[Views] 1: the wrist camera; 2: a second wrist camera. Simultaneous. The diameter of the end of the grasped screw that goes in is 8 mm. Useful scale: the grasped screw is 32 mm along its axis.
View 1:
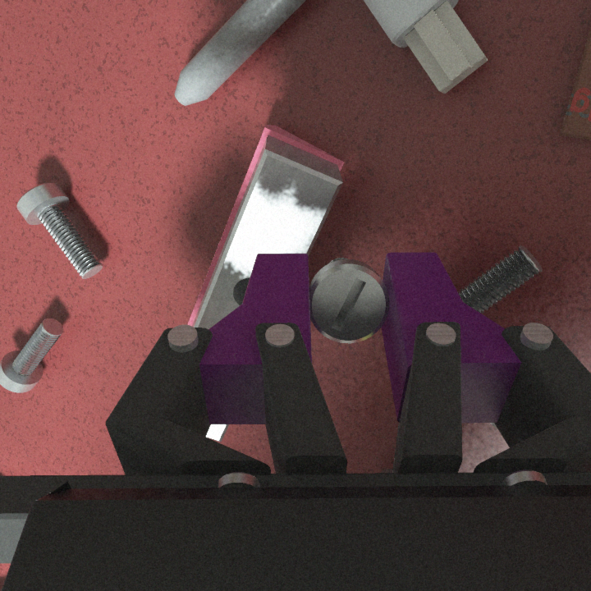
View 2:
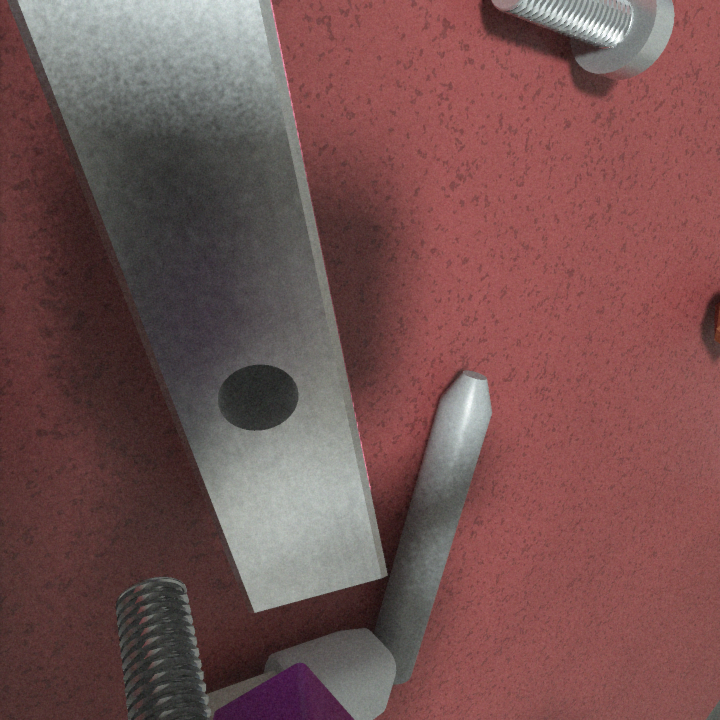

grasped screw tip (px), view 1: [341, 273]
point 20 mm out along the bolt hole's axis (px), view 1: [244, 331]
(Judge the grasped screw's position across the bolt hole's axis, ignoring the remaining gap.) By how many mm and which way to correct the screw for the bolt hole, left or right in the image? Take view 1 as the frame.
23 mm left
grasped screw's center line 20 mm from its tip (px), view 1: [345, 291]
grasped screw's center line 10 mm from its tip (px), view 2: [164, 680]
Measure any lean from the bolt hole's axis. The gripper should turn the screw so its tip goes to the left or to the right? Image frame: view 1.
So the tip goes to the left.
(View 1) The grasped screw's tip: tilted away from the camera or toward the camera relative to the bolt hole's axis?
away
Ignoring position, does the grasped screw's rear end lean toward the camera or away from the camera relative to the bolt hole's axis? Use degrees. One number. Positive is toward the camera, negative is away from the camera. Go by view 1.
13
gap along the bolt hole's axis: 8 mm
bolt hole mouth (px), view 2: [258, 398]
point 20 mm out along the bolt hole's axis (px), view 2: [276, 529]
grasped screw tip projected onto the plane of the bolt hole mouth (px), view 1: [338, 260]
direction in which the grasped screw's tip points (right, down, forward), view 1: [0.04, -0.22, 0.97]
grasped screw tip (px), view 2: [151, 596]
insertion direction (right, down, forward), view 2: [-0.20, -0.52, 0.83]
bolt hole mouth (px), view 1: [250, 293]
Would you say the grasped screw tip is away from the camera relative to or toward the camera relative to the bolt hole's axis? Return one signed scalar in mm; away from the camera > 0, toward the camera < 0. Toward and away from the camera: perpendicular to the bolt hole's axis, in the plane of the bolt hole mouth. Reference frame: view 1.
-9
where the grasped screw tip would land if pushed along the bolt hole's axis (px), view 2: [154, 543]
